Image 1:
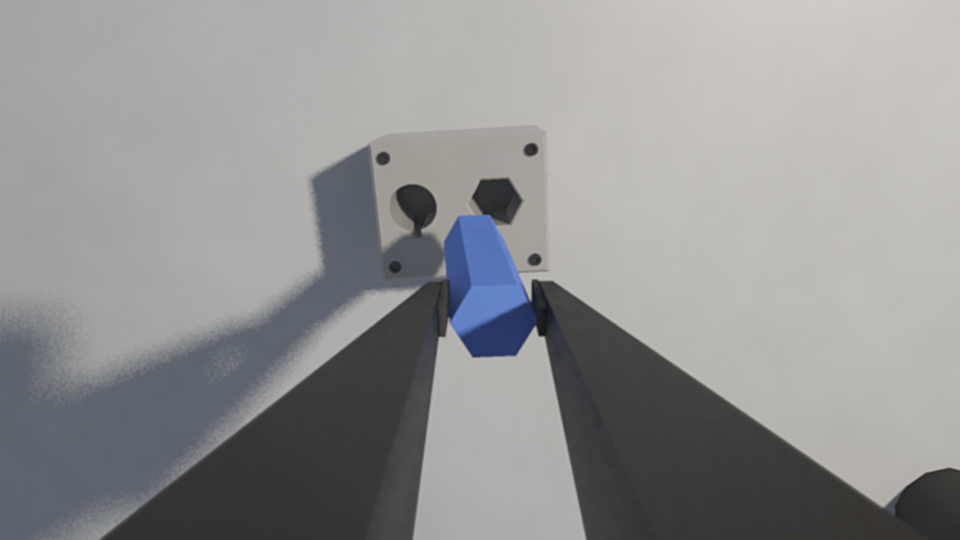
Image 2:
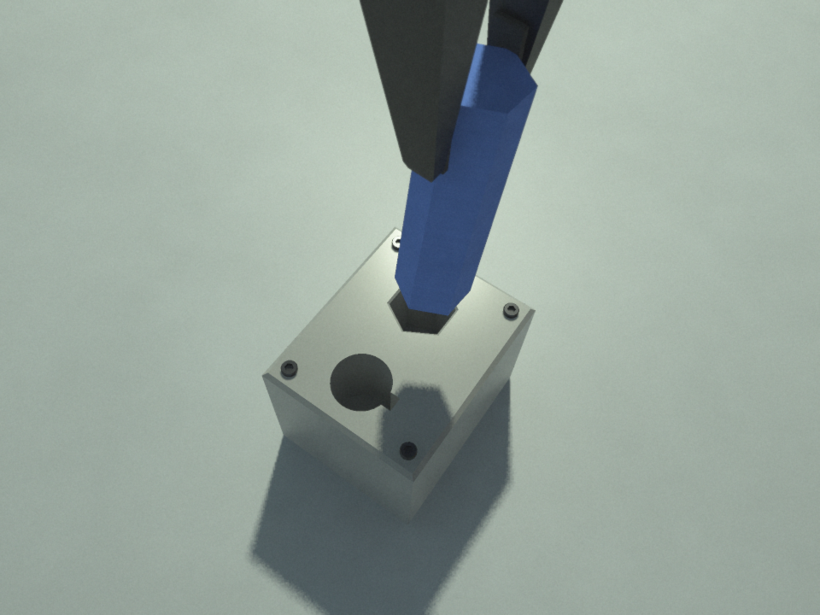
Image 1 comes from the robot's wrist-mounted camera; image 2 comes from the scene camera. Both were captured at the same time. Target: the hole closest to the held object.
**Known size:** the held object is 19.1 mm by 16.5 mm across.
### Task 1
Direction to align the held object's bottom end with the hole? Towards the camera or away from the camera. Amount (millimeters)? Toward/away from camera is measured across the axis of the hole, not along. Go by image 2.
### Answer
9.8 mm away

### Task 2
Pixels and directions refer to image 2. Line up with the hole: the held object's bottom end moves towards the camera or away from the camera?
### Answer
away

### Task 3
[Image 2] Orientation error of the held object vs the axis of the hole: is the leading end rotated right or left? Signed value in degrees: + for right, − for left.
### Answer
-4

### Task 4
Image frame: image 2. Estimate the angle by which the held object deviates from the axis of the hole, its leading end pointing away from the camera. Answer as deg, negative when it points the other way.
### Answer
-3

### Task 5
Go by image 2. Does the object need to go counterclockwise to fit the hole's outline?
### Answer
Yes

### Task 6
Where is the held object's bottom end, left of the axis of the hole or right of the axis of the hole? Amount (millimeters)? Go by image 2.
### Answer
2.0 mm right

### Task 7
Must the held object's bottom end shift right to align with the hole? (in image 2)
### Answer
no
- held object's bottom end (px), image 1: [474, 240]
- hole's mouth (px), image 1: [495, 202]
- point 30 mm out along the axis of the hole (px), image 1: [497, 220]
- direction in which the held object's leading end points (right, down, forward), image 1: [-0.08, -0.32, 0.95]
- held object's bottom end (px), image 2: [432, 284]
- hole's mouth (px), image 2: [422, 306]
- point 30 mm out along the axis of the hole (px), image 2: [428, 247]
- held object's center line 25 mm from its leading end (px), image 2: [447, 220]
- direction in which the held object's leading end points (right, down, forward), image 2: [-0.11, 0.53, 0.84]
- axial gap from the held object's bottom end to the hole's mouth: 28.4 mm
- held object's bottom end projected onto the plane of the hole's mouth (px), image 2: [426, 337]
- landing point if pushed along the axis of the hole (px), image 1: [474, 222]

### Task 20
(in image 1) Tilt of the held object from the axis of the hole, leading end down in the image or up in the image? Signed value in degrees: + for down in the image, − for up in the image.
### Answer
-2

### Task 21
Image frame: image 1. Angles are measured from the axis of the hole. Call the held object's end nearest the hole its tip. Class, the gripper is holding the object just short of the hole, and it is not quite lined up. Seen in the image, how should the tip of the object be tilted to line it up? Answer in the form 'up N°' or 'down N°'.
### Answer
down 2°
